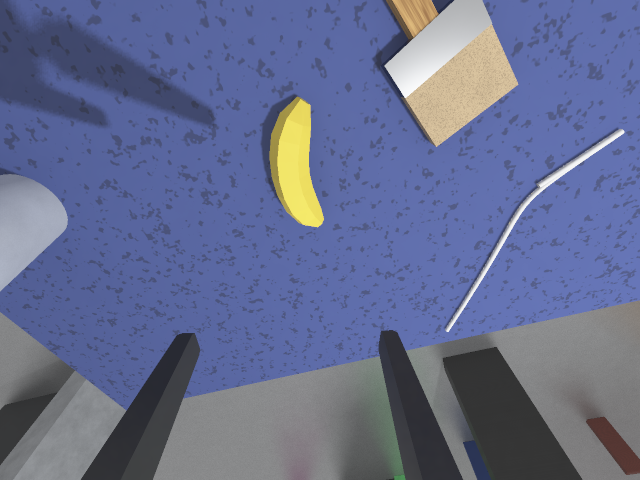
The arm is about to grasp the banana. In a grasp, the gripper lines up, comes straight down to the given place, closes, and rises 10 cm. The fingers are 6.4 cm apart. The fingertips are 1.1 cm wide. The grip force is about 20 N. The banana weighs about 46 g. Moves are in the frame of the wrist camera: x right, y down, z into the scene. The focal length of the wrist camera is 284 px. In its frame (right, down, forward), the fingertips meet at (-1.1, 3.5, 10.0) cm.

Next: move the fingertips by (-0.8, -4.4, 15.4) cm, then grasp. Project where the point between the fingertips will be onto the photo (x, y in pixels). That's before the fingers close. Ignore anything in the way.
(299, 230)

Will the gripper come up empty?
Yes.

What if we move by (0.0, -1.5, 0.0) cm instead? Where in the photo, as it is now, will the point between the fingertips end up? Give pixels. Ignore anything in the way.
(288, 297)

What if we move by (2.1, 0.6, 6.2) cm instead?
(338, 311)

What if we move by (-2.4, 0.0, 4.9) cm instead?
(253, 306)

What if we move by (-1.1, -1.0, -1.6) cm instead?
(244, 324)
